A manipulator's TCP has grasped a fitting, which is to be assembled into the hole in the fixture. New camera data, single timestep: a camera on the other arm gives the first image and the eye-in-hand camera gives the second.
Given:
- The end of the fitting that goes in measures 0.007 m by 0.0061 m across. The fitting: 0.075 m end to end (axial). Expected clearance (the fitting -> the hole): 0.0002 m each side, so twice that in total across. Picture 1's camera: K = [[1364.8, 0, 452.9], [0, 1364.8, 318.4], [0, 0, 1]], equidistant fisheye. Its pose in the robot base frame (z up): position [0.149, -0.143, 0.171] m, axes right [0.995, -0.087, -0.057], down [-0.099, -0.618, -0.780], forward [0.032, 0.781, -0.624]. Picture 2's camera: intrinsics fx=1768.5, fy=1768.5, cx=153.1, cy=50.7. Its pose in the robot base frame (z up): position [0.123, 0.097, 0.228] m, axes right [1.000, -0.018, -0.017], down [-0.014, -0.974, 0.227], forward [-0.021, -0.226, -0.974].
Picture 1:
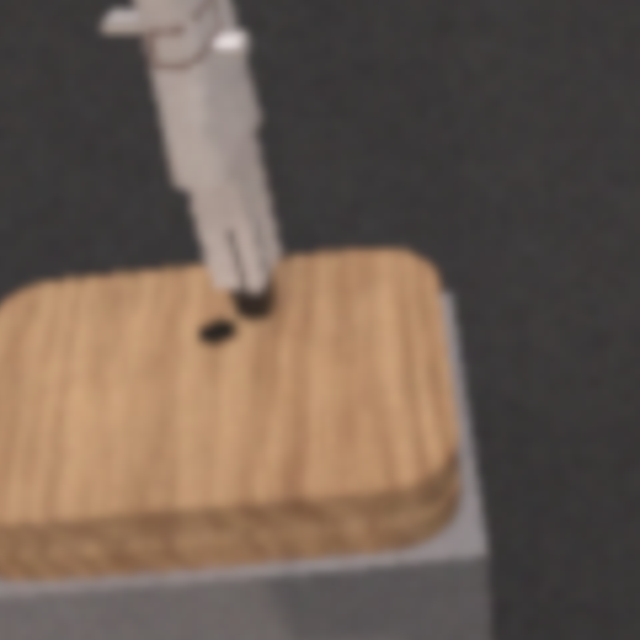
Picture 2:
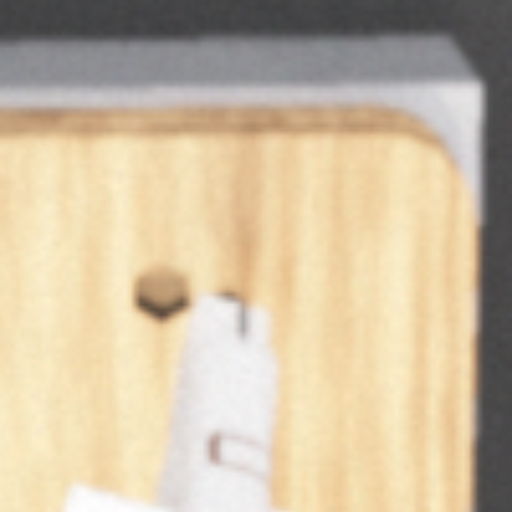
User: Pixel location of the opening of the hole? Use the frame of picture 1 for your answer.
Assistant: [218, 332]
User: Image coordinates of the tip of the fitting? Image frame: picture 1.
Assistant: [257, 309]
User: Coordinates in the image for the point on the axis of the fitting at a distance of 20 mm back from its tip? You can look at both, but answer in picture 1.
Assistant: [231, 202]
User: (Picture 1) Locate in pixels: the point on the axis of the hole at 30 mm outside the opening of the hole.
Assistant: [185, 171]
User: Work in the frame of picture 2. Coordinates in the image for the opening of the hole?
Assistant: [162, 293]
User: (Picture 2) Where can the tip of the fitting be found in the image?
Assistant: [224, 316]
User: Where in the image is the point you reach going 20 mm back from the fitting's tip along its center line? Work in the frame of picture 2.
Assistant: [218, 392]
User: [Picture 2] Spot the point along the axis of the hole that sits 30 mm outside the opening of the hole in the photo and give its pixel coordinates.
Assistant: [158, 404]
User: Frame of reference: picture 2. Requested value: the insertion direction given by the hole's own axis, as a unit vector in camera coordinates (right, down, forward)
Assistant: [0.02, -0.23, 0.97]
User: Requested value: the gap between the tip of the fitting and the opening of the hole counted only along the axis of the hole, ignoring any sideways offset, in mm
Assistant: 4.6
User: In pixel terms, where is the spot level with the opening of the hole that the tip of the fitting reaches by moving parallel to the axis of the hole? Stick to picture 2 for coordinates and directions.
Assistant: [223, 301]
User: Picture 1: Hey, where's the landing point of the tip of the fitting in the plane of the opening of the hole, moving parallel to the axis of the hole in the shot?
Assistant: [261, 332]
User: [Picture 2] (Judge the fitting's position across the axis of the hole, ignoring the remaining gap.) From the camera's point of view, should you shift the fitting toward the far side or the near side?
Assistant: The near side
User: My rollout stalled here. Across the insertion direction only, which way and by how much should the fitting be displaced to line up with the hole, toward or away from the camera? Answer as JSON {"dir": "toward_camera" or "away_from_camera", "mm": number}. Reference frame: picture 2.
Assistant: {"dir": "toward_camera", "mm": 1.1}
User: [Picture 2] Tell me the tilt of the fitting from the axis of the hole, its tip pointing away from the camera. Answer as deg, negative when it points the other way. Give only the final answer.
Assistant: -0.3
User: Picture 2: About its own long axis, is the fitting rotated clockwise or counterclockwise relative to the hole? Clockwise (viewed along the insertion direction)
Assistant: Clockwise
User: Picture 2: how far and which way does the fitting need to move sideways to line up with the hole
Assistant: 6.9 mm left
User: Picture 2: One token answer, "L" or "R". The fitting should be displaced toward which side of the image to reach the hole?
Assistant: L
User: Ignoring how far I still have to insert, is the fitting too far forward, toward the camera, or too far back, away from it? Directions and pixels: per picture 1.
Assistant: It's too far forward.
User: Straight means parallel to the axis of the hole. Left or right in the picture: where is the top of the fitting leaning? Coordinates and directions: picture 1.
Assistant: Left
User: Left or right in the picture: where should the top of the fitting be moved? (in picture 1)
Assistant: Right
